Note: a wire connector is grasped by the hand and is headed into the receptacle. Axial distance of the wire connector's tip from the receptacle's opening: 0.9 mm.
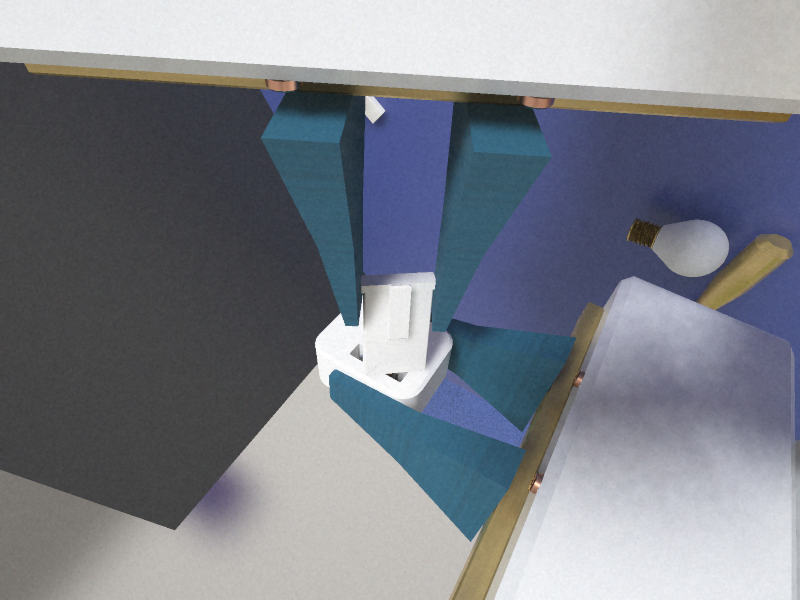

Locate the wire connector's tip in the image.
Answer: (394, 368)
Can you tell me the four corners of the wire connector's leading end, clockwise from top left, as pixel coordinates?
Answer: (362, 365), (422, 360), (425, 371), (364, 376)
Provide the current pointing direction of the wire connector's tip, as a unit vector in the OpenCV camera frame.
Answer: [-0.04, 0.84, 0.54]
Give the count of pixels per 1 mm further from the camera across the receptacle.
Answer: 2.9
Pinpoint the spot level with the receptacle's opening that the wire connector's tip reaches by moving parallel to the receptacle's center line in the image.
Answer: (394, 370)
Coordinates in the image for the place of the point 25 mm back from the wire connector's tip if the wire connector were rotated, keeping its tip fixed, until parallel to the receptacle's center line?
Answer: (398, 306)
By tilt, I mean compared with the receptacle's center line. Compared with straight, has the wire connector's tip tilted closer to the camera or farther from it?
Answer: Closer to the camera.
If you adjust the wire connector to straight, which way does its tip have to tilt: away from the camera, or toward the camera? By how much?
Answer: Away from the camera, 13 degrees
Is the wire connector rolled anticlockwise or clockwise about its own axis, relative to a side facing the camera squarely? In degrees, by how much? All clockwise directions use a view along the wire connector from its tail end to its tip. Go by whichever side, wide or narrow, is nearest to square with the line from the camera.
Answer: Anticlockwise, 11°
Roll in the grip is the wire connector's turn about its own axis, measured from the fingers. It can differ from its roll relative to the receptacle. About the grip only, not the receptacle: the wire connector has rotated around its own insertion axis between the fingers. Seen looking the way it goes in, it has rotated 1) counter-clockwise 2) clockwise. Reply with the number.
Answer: 1
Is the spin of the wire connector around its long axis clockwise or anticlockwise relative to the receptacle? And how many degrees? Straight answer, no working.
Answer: Anticlockwise, 41°
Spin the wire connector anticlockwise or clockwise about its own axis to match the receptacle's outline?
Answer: Clockwise
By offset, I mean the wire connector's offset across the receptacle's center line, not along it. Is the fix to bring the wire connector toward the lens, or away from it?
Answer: Away from the lens, 2 mm.
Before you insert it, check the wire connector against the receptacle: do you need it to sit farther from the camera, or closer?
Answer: Farther
